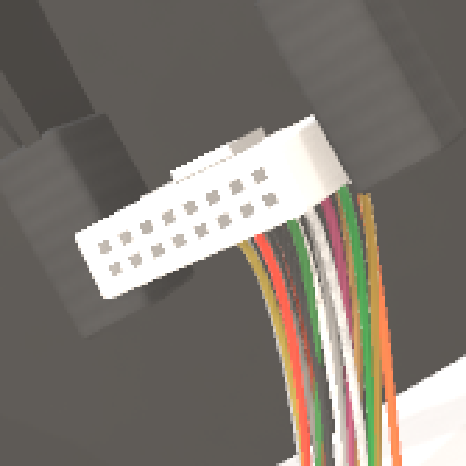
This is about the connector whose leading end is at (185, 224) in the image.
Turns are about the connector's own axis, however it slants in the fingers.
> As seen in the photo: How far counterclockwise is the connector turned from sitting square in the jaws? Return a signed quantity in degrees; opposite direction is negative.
-4
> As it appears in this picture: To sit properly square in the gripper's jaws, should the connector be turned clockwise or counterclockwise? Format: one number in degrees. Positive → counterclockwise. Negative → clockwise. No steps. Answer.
4
